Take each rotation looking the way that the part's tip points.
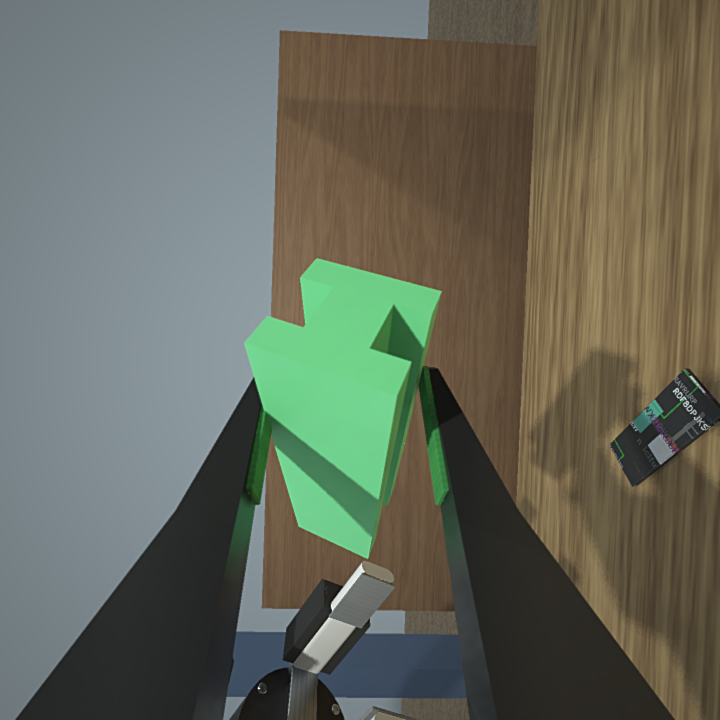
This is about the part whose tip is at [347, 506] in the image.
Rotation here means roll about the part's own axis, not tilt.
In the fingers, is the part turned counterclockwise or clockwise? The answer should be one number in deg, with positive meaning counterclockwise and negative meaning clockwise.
-23
